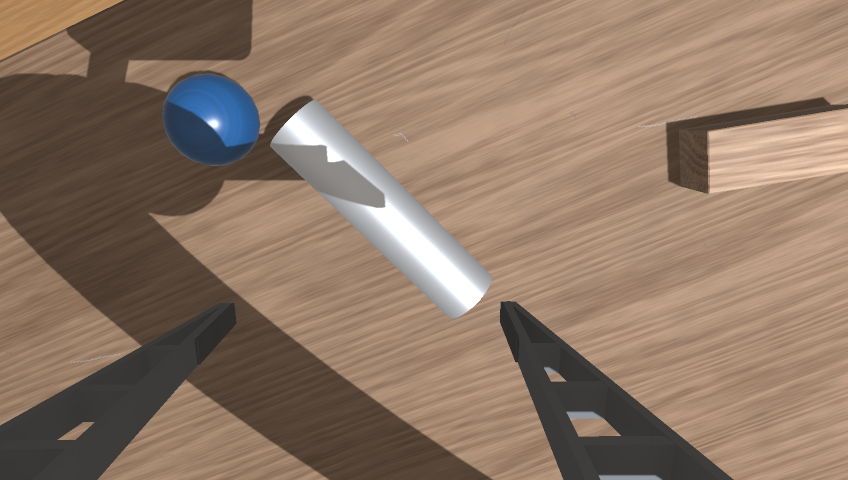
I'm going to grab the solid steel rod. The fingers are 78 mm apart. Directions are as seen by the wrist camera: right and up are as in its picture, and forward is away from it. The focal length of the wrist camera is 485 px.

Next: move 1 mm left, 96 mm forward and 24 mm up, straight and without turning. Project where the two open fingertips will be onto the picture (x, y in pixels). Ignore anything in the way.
[309, 234] and [468, 234]

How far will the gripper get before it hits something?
All the way

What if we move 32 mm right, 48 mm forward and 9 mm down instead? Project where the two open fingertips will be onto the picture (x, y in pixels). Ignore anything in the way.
[363, 317] and [561, 316]

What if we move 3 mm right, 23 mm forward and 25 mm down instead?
[270, 376] and [497, 375]

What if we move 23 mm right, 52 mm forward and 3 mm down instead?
[341, 301] and [535, 300]

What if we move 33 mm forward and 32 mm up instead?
[271, 211] and [485, 210]
